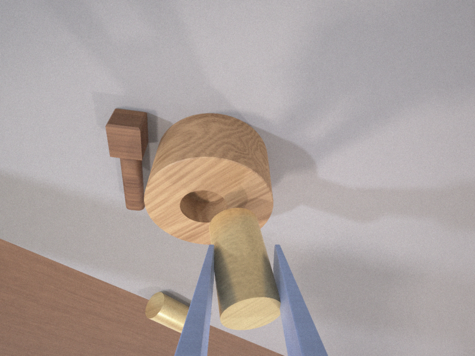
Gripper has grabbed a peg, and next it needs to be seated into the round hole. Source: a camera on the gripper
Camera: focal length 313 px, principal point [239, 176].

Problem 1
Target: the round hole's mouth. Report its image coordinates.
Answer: [203, 207]
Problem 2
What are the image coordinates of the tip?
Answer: [233, 225]
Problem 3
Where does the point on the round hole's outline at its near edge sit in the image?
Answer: [204, 190]
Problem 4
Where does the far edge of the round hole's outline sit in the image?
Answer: [203, 222]
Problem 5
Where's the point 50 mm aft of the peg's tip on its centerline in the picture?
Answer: [251, 312]
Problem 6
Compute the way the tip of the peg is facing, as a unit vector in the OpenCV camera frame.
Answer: [-0.17, -0.63, 0.76]
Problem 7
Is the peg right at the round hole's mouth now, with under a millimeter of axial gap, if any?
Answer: No
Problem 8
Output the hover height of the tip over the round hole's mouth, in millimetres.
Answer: 14 mm
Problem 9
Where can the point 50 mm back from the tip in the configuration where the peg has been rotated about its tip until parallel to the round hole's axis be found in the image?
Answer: [233, 317]
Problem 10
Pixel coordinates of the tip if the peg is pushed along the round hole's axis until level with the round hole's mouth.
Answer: [233, 206]
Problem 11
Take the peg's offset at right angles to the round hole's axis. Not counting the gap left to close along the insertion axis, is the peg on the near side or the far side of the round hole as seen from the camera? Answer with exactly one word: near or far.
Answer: near
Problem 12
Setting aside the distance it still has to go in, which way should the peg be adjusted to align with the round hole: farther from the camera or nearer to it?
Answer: Farther
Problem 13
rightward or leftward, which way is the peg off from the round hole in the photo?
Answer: rightward
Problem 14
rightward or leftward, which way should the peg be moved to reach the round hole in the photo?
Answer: leftward
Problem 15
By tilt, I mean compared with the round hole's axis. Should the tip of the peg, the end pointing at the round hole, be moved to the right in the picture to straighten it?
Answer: Yes
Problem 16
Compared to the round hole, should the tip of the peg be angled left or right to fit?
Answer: Right.
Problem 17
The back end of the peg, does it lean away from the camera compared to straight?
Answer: No
